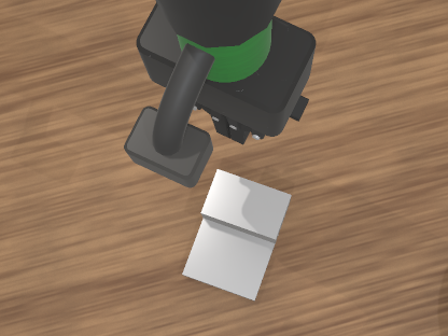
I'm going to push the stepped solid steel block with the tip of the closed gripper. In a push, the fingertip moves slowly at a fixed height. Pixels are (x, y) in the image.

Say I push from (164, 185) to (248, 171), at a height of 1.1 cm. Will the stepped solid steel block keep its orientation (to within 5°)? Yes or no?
No
